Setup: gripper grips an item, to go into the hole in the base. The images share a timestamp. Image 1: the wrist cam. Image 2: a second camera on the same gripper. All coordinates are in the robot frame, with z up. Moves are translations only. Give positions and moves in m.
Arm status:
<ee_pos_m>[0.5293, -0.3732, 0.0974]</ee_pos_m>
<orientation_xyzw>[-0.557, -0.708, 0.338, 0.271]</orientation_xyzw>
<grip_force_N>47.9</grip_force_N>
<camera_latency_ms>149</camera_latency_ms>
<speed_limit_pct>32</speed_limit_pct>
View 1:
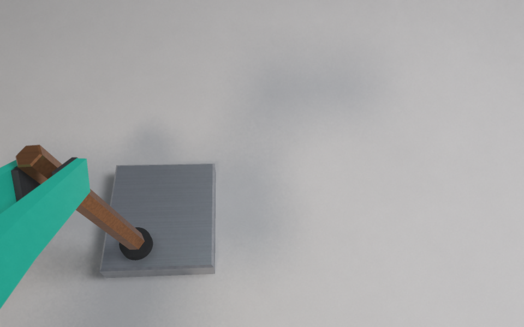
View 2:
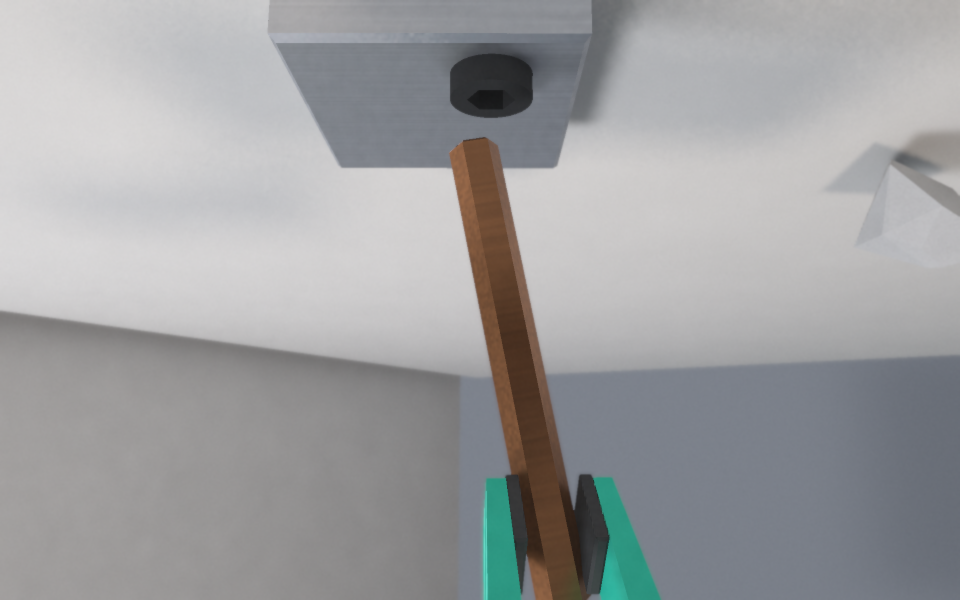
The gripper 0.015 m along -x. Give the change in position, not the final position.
[-0.0150, 0.0000, 0.0000]
